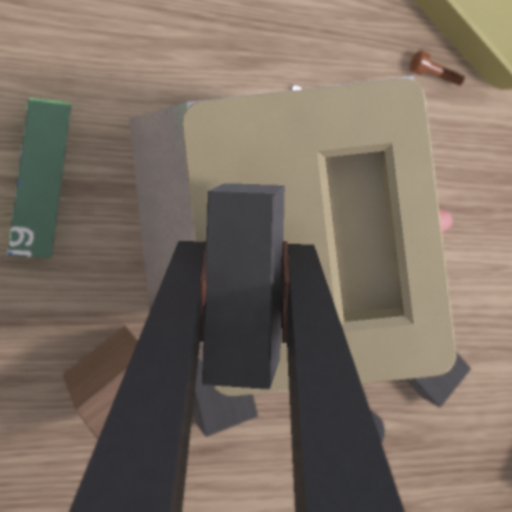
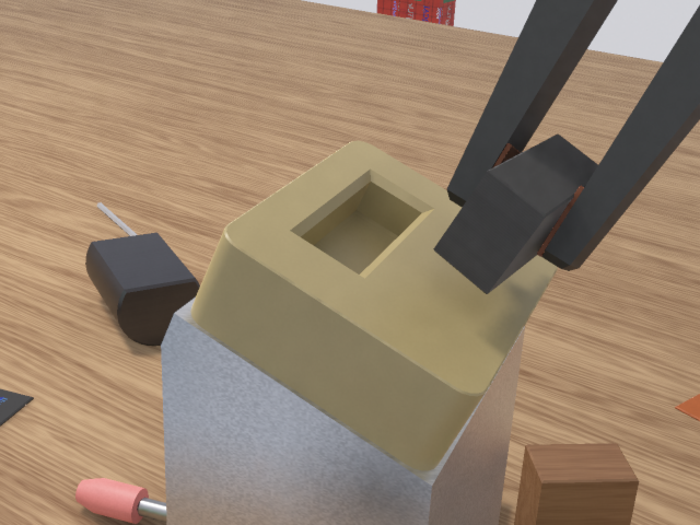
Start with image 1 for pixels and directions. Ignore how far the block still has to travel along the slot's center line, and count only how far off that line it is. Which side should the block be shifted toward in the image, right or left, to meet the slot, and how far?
Right, 29.3 mm
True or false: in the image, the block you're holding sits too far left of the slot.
True
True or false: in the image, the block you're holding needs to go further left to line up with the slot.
False
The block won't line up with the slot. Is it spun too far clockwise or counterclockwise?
It's spun 8° too far clockwise.
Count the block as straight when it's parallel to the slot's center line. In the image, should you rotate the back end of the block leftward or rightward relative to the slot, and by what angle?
Rightward, 5°
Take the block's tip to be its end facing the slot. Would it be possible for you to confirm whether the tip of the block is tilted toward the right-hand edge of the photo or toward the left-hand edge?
It is tilted toward the right-hand edge.
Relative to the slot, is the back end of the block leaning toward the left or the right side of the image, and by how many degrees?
Toward the left side, 5 degrees
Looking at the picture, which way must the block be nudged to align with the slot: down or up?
Up
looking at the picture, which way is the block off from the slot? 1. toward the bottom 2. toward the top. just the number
1
